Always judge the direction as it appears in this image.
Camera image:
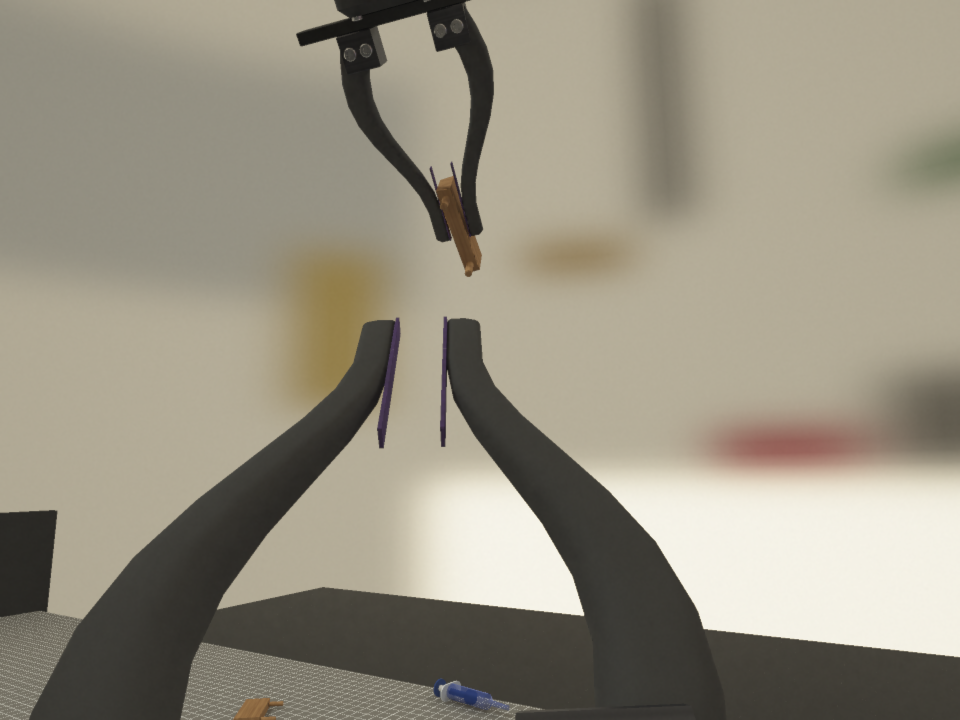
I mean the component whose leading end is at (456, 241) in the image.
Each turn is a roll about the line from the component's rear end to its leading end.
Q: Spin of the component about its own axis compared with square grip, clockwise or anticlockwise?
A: Anticlockwise
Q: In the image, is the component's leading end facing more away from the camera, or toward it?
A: Toward
